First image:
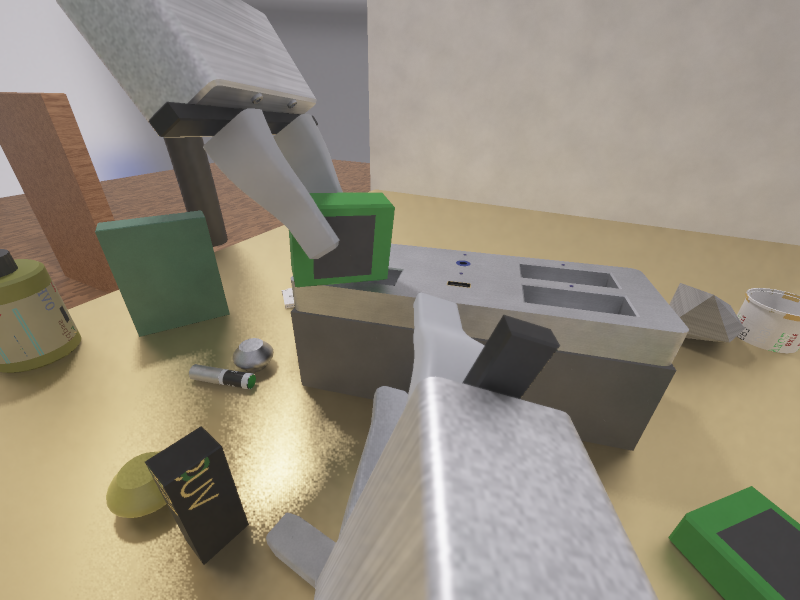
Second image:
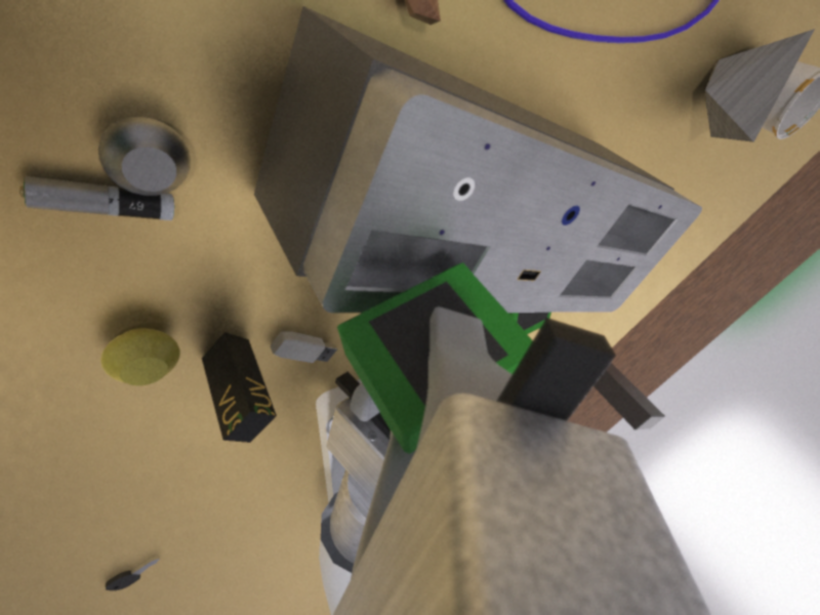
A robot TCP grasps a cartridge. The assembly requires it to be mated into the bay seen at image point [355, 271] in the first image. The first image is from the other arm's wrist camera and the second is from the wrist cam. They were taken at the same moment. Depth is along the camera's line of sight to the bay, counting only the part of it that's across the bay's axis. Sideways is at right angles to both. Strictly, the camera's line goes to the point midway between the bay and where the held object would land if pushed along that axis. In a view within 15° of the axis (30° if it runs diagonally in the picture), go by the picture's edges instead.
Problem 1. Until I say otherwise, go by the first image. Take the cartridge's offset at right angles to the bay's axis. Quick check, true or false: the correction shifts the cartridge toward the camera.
False

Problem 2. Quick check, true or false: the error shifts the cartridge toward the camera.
True

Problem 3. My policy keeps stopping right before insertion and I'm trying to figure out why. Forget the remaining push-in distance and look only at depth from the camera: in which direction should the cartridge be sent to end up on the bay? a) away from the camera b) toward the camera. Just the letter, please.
a

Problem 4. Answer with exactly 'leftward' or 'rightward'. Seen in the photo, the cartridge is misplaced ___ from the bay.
leftward

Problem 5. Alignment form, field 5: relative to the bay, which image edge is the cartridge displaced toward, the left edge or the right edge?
Left edge

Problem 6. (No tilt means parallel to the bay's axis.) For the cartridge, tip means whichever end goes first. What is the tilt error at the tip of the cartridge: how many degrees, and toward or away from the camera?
6° away from the camera

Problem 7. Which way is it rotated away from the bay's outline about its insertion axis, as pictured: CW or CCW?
CCW

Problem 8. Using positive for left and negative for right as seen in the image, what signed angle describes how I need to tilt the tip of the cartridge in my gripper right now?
-4°

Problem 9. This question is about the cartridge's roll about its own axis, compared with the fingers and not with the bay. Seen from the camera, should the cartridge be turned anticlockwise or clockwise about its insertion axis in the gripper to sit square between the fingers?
Clockwise
